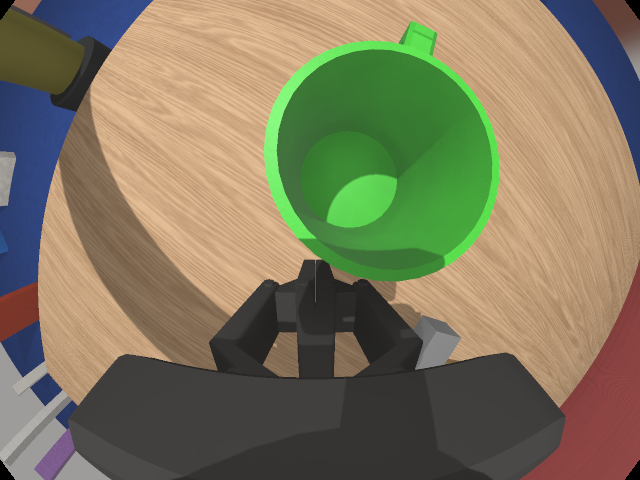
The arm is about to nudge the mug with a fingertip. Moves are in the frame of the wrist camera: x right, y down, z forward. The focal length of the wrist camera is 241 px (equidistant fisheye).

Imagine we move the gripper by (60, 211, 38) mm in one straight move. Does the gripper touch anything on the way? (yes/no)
no
